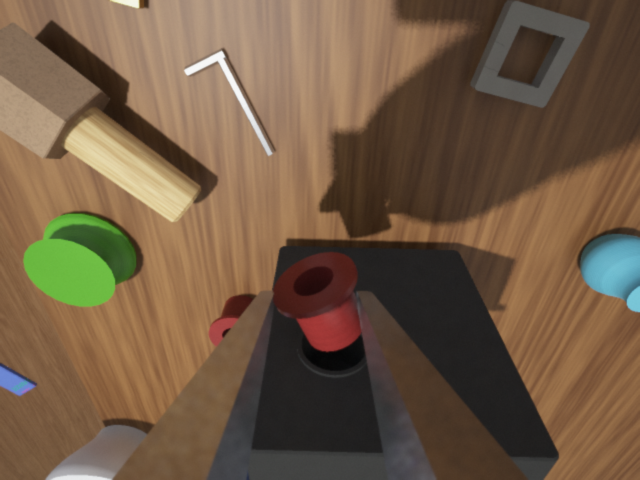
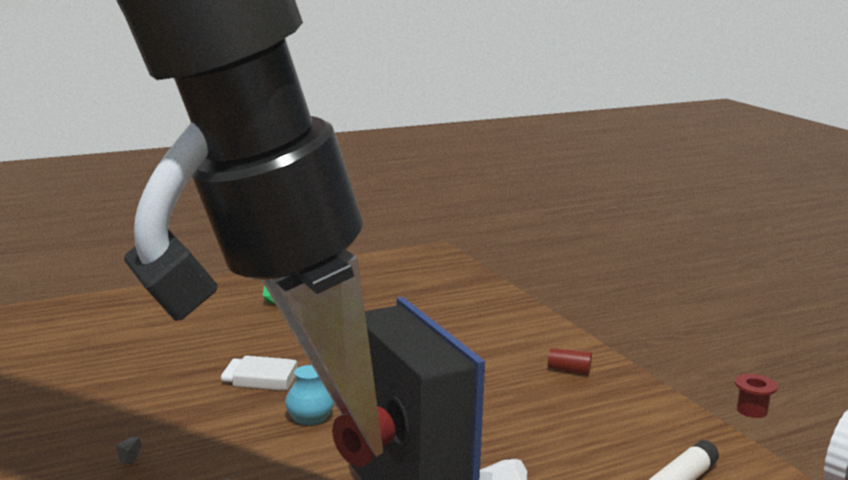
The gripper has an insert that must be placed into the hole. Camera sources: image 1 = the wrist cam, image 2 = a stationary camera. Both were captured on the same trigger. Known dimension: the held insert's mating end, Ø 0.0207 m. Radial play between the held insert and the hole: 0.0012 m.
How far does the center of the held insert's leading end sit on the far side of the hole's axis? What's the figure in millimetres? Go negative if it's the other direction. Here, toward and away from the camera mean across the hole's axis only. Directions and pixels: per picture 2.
0.1
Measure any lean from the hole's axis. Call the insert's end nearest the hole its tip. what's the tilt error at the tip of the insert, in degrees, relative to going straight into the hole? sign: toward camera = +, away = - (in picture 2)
-18.2°
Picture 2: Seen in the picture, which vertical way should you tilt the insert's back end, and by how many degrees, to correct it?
Up, 11.6°
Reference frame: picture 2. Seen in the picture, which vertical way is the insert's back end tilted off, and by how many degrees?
Down, 11.6°
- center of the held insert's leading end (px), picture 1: [335, 326]
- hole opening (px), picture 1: [334, 343]
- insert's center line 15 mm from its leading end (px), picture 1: [320, 295]
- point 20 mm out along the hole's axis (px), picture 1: [336, 301]
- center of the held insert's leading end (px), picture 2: [380, 424]
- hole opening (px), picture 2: [395, 421]
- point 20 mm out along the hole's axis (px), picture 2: [360, 429]
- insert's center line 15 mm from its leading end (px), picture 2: [360, 435]
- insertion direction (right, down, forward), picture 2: [0.89, -0.14, 0.44]
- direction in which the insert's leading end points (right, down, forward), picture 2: [0.66, -0.25, 0.71]
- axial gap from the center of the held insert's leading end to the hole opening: 8.7 mm
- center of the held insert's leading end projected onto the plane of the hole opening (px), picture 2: [395, 421]
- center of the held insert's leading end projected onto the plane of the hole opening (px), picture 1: [334, 343]
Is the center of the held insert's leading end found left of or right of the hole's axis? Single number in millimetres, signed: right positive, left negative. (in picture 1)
0.2
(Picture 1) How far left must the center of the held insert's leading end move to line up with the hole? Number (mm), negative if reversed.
0.2
